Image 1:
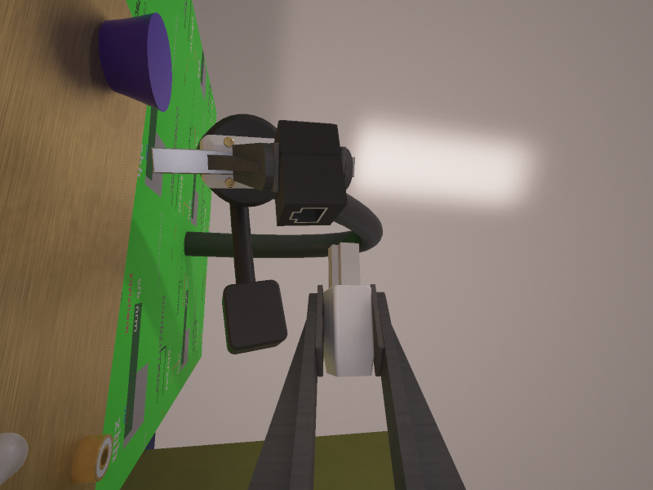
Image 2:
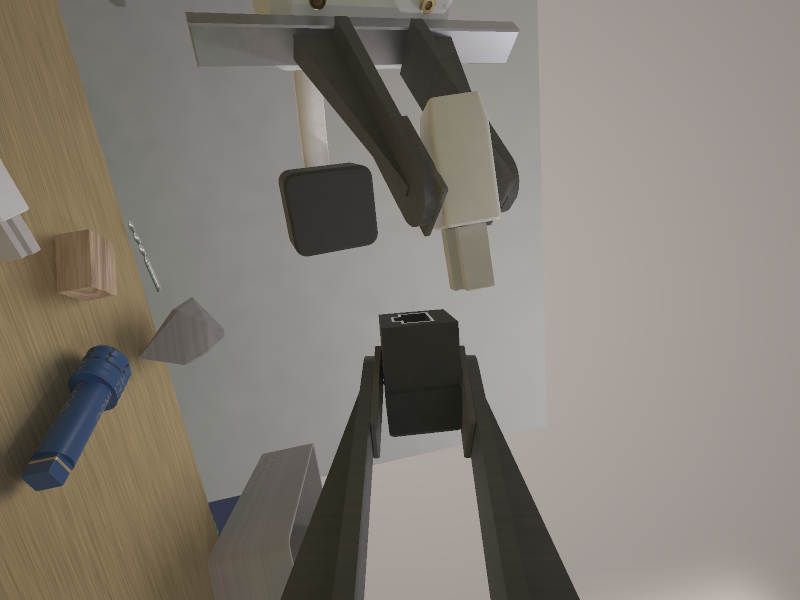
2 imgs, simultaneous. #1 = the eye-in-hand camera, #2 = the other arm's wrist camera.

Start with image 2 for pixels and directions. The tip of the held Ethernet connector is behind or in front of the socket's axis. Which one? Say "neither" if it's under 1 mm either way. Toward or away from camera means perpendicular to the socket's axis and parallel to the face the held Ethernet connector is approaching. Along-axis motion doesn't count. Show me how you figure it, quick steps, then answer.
Image 2: tip at [474, 286], socket at [415, 317]
Image 1: tip at [344, 247], socket at [310, 215]
Let g be the gap along the axis, d the offset away from image 2's camera, and s the offset to the right in image 2
s ≈ 15.6 mm
In image 2 it looks 6.8 mm out along the axis: 0.98 g + 0.19 d - 0.01 s = 6.8
In image 1 it looks 12.4 mm out along the axis: 0.94 g - 0.31 d + 0.14 s = 12.4
Solving: g = 8.5 mm, d = -7.2 mm
=> In front
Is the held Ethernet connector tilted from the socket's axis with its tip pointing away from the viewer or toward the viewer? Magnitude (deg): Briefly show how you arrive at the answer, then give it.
Tip at [474, 286]
30 mm back along its center line: [455, 161]
If it were straight, that would be at [468, 160]
The difference has a component of 0.5 px toward the viewer
At about 0.85 px/mm, that's 0.5 / 0.85 = 0.6 mm
Its back end leans asin(0.6 / 30) = 1° that way, so its tip points away from the viewer
=> 1 deg away
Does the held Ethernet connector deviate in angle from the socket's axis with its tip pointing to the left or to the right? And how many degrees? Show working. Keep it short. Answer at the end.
Tip at [474, 286]
30 mm back along its center line: [455, 161]
If it were straight, that would be at [468, 160]
The difference has a component of 12.7 px to the left
At about 4.3 px/mm, that's 12.7 / 4.3 = 3.0 mm
Its back end leans asin(3.0 / 30) = 6° that way, so its tip points to the right
=> 6 deg right
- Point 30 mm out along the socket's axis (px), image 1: [319, 308]
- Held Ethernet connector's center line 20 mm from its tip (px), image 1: [346, 303]
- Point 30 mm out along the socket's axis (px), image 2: [407, 204]
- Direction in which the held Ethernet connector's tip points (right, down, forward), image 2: [0.17, 0.97, 0.15]
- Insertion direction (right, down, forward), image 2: [0.07, 0.99, 0.14]
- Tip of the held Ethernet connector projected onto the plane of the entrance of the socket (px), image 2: [475, 319]
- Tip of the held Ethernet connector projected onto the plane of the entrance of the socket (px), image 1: [342, 224]
